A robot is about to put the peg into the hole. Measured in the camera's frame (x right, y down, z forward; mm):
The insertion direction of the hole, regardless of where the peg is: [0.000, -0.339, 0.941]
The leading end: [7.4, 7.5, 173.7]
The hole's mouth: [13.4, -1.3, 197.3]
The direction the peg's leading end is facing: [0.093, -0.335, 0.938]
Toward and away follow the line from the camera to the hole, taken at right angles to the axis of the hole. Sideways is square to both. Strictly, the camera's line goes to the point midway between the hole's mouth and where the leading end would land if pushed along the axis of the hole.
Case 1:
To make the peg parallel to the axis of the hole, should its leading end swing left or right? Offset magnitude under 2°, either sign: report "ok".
Left

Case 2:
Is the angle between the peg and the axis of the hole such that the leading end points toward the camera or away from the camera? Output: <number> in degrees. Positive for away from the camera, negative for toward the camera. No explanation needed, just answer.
1

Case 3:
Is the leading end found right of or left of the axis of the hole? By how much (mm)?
Left, 5.9 mm
